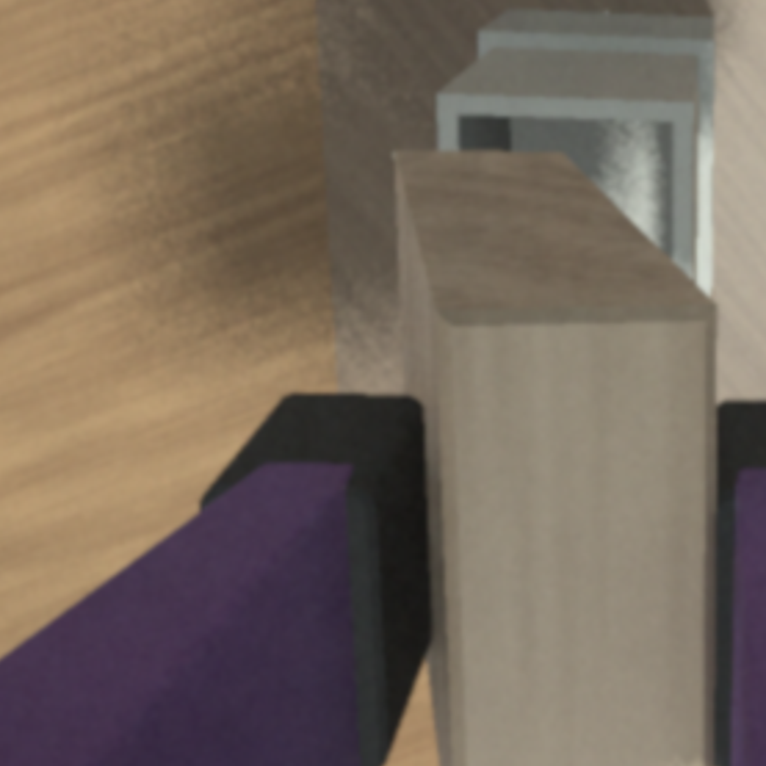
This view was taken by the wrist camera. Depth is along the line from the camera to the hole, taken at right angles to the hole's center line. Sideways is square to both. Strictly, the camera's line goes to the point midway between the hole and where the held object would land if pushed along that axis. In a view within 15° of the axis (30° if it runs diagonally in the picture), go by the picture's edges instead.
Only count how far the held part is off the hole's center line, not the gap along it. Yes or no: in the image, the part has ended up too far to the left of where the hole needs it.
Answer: Yes

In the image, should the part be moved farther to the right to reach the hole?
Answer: Yes

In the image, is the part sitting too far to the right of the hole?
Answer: No

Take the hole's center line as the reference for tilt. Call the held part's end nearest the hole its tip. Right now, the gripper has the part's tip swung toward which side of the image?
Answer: Left

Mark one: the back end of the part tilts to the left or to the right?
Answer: right

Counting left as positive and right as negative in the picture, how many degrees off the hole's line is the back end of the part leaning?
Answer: -9°

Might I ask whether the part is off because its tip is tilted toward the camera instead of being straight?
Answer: No

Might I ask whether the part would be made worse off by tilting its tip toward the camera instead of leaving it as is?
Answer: No
